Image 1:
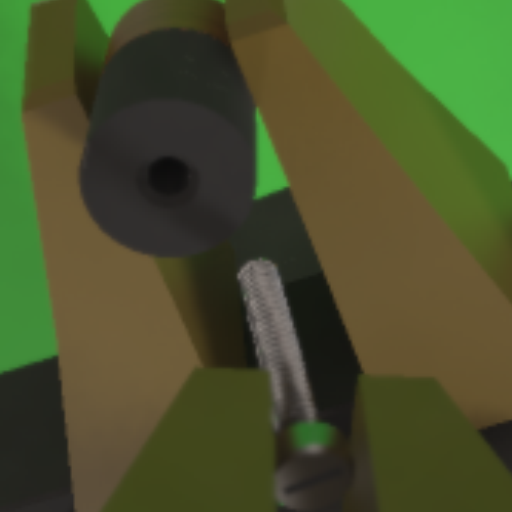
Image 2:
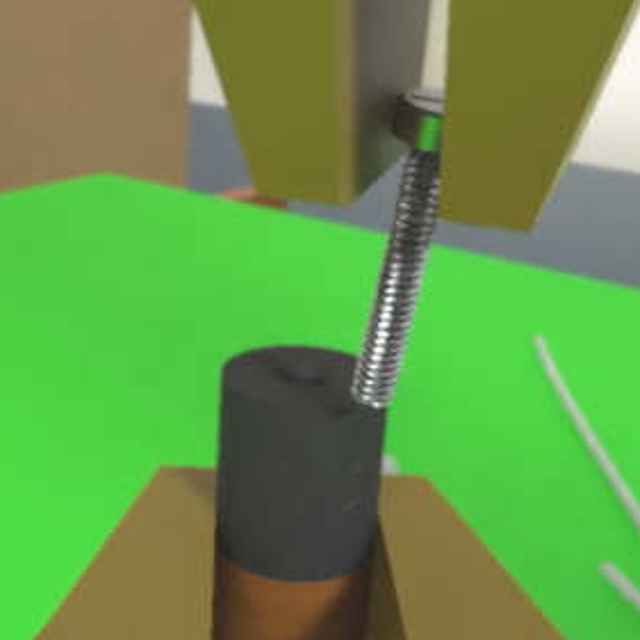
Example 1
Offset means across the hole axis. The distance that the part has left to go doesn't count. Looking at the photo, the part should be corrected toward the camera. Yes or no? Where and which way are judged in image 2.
No
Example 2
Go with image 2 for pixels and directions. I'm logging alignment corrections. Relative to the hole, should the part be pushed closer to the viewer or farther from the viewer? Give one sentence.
It should be pushed farther from the viewer.
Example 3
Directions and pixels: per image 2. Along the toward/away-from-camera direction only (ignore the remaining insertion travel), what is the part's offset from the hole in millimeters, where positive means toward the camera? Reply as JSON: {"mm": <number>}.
{"mm": 8}
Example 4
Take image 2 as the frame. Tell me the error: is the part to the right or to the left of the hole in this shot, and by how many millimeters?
To the right, 5 millimeters
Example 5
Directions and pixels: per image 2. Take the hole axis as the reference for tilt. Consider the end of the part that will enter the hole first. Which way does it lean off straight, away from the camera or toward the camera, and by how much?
Away from the camera, 9°
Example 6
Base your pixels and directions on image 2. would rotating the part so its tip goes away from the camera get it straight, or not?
no
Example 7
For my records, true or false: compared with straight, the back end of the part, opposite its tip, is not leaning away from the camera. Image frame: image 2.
True
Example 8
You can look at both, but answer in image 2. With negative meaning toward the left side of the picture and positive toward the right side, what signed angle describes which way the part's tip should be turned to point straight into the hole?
+7°
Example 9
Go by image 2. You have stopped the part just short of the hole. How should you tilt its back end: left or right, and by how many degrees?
Left, 7°
